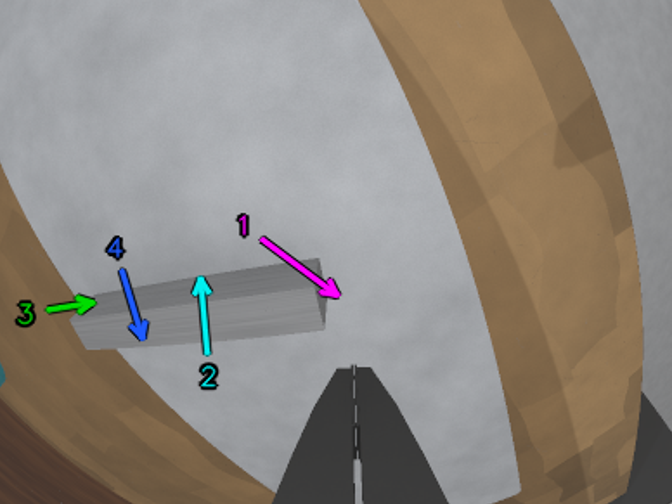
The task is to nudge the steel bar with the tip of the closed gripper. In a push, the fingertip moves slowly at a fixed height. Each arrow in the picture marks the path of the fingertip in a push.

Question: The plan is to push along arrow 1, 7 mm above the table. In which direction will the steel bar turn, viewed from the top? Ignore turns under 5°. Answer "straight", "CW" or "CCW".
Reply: CW
